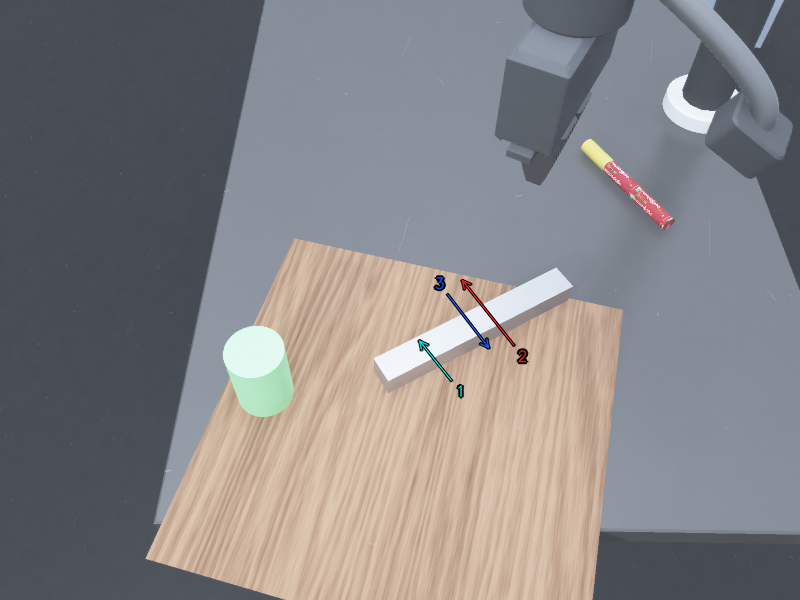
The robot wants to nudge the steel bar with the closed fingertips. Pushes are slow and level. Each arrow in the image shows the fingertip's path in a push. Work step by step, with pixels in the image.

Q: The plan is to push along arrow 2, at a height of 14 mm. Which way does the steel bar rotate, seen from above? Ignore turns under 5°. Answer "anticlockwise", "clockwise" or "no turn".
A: Center of mass: (475, 327)
Path: (513, 345) to (462, 280)
Looking along the push, its line passes 19 mm right of the center of mass.
Pushing on the right turns it counterclockwise.
Answer: anticlockwise
